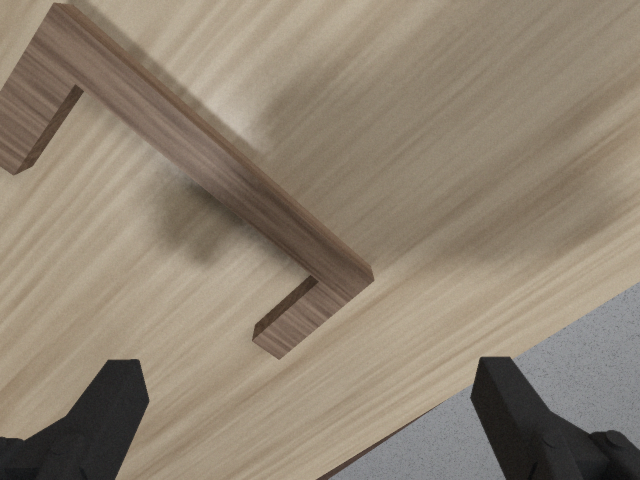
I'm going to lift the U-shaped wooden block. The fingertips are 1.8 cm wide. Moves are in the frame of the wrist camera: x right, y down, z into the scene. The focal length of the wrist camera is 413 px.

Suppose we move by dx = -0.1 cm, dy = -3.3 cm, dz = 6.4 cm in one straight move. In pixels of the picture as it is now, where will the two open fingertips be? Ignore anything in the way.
(201, 262) and (419, 262)

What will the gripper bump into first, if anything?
The table

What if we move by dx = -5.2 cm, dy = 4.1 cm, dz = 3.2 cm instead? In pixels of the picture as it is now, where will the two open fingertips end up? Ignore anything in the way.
(44, 458) and (309, 455)
